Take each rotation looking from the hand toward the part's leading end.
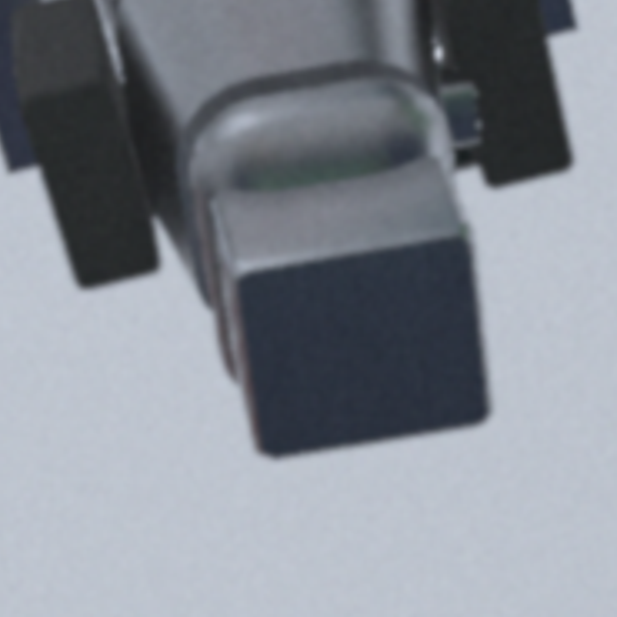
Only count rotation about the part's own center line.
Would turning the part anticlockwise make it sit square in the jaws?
No
